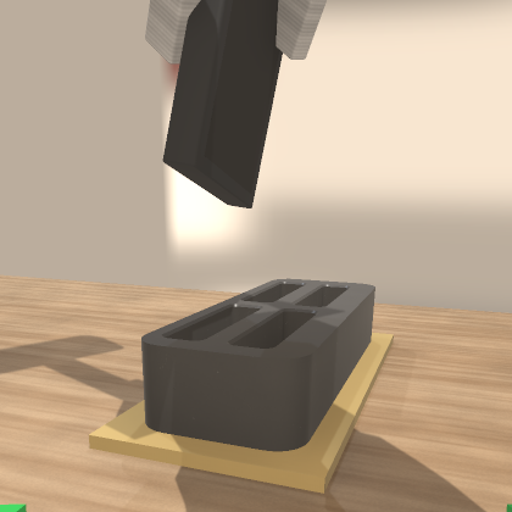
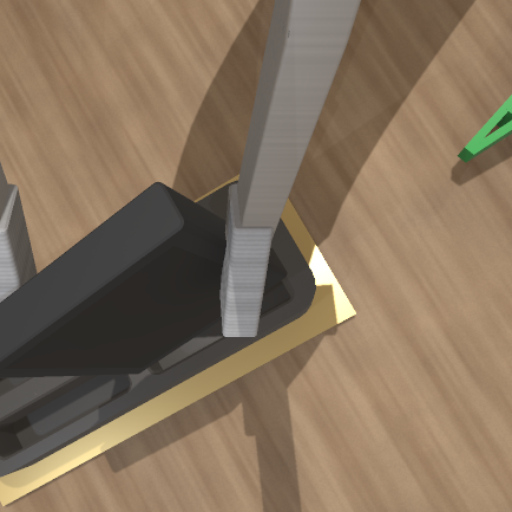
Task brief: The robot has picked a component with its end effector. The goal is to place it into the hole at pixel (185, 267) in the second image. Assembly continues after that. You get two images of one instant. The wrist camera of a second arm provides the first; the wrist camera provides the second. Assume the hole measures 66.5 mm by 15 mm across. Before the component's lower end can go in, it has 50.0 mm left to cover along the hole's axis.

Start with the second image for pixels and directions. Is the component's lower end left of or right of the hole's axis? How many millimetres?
right, 13.3 mm
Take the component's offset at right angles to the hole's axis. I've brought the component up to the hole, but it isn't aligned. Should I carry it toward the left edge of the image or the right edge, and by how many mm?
The left edge, 13.3 mm
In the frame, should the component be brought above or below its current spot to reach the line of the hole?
Above
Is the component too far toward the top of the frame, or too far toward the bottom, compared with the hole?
Too far toward the bottom
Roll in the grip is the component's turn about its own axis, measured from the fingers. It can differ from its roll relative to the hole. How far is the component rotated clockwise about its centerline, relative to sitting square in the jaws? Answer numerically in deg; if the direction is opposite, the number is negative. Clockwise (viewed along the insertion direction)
-30
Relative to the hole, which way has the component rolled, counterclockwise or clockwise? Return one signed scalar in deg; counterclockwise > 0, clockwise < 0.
2
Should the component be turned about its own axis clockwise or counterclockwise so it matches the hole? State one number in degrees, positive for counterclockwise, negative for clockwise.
-2
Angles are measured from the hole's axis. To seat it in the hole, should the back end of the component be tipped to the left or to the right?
right
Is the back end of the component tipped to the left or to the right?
left
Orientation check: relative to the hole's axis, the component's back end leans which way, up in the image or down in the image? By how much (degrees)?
0°
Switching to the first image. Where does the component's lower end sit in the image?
[213, 188]
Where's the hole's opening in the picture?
[278, 325]
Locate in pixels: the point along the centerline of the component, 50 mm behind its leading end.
[239, 49]
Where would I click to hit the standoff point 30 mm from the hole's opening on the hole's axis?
[280, 246]
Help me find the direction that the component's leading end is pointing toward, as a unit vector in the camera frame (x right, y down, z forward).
[-0.20, 0.97, 0.12]
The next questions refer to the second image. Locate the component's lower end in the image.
[200, 313]
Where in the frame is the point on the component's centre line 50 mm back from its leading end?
[128, 299]
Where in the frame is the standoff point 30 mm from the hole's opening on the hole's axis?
[172, 255]
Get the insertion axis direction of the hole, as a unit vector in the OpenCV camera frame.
[0.18, 0.07, 0.98]
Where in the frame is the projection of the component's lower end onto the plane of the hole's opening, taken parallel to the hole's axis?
[217, 323]
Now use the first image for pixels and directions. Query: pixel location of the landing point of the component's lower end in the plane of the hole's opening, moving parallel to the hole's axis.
[214, 319]
